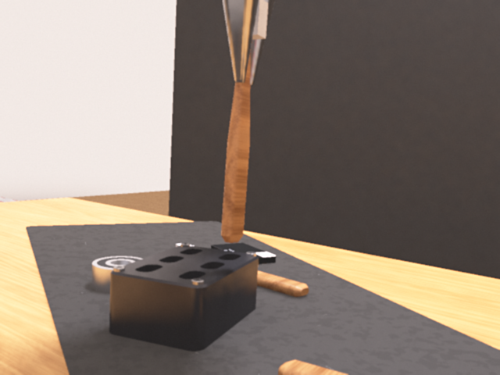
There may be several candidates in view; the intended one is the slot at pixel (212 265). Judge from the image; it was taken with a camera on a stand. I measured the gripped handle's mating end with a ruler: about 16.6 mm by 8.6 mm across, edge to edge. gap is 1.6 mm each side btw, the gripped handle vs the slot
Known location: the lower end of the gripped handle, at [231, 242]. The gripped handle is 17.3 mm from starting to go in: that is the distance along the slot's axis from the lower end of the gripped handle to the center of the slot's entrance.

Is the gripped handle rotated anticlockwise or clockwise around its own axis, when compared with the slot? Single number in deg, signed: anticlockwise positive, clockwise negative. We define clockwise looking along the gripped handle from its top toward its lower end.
-12
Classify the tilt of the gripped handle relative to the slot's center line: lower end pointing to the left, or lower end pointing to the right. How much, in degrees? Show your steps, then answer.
Lower end at [231, 242]
50 mm back along its center line: [237, 158]
If it were straight, that would be at [235, 158]
The difference has a component of 2.0 px to the right
At about 1.68 px/mm, that's 2.0 / 1.68 = 1.2 mm
Its top leans asin(1.2 / 50) = 1° that way, so its lower end points to the left
Answer: 1 degree left
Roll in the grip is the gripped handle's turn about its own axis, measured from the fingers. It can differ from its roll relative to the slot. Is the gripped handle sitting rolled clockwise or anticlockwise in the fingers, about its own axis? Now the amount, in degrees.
14 degrees clockwise
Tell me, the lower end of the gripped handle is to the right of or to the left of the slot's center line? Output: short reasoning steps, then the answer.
Lower end at [231, 242], slot at [212, 265]
Gap along the axis ≈ 17.3 mm
Pushed straight in, it lands at [230, 270]
Its miss has a component of 18.0 px to the right
Scale that way ≈ 1.64 px/mm
Offset = 18.0 / 1.64 = 11.0 mm
Answer: Right
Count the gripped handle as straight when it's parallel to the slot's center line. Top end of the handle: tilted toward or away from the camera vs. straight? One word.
away
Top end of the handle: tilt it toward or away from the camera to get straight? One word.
toward
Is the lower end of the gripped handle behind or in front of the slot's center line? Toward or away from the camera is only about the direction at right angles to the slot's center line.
In front
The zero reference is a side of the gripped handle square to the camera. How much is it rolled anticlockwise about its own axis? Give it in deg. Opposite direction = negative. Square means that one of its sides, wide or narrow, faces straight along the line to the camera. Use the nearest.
-35
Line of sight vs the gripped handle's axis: 84 degrees
